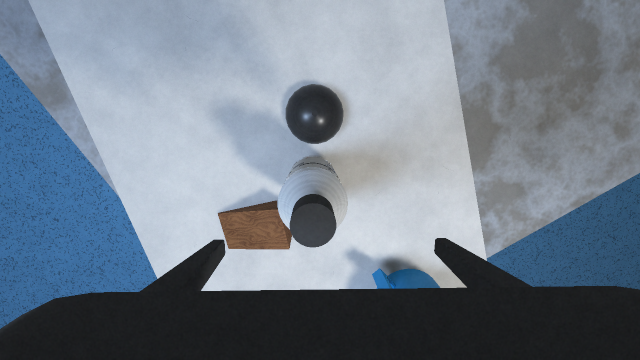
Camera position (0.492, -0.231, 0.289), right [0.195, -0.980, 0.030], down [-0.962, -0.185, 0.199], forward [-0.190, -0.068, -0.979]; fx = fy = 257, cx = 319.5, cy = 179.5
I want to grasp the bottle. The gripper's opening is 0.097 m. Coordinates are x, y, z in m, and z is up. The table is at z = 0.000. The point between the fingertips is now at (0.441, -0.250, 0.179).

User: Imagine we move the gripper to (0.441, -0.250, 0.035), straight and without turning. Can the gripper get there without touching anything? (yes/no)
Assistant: no

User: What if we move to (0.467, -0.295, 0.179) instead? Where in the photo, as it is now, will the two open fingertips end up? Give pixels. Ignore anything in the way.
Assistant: (331, 211) and (541, 210)

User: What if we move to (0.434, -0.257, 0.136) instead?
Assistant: (257, 228) and (410, 227)

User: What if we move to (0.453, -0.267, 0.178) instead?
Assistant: (266, 227) and (475, 226)

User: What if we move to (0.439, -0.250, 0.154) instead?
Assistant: (239, 230) and (413, 229)

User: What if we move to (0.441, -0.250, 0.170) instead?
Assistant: (230, 238) and (426, 237)

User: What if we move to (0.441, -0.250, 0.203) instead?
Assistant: (202, 277) and (464, 274)

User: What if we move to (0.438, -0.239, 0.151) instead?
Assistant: (220, 226) and (391, 225)
